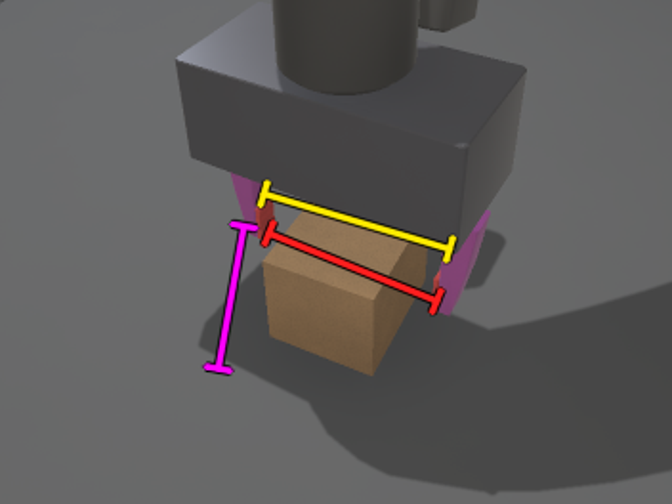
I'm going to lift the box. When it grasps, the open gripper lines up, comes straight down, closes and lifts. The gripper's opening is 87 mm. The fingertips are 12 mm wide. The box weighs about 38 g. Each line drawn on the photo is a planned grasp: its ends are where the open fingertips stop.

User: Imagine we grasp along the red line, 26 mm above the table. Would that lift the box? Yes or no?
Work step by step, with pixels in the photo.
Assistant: Open fingertips: [268, 233] and [436, 301]
Way in: clear.
The fingers overlap it by 21 mm from their tips.
Width at the pads: 51 mm
Once gripped, the pads press on it head-on.
Weight: about 38 g
Center of mass: [349, 271], 1 mm horizontally from the middle of where it's gripped
The pads can hold that.
Answer: Yes
